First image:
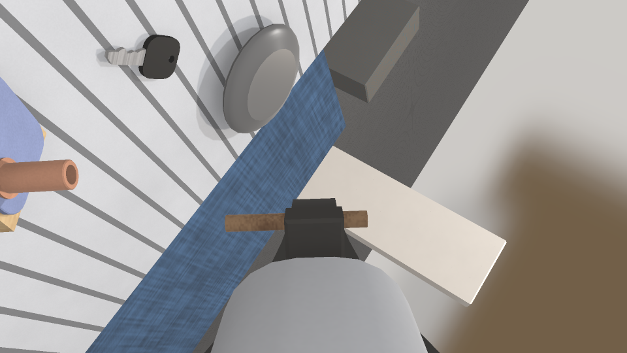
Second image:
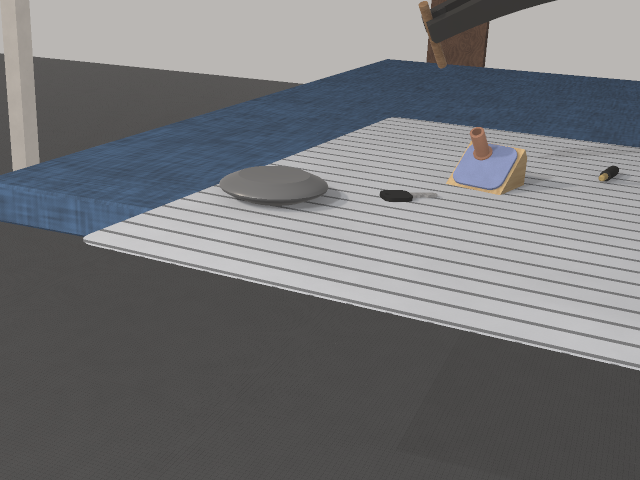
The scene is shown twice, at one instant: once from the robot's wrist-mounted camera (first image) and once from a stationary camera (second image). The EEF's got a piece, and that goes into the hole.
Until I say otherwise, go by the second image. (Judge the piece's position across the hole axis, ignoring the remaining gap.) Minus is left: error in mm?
-11 mm
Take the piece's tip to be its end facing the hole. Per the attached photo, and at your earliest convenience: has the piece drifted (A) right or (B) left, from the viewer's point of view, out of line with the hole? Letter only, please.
B
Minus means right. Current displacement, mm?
11 mm
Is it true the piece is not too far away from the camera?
No
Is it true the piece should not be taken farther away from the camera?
Yes
